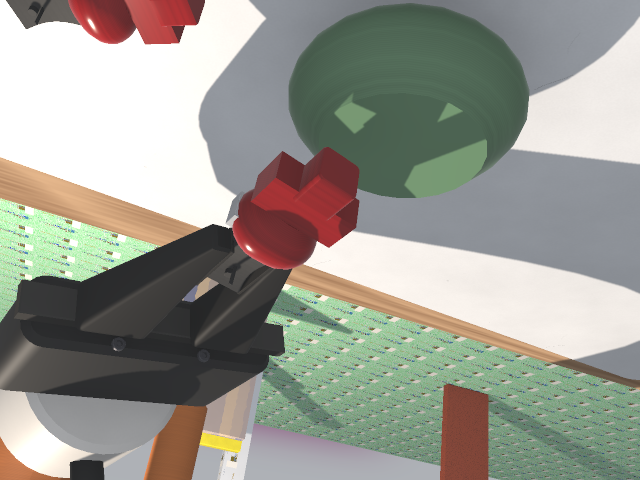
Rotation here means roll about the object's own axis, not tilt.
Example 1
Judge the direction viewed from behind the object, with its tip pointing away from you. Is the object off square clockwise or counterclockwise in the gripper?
Counterclockwise
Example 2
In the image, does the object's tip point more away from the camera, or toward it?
Toward
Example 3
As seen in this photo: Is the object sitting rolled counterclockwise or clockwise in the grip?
Clockwise
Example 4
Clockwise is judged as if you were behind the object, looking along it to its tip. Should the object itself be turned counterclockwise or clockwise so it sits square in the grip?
Clockwise
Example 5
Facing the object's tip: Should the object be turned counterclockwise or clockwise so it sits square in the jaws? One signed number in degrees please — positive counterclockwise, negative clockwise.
+17
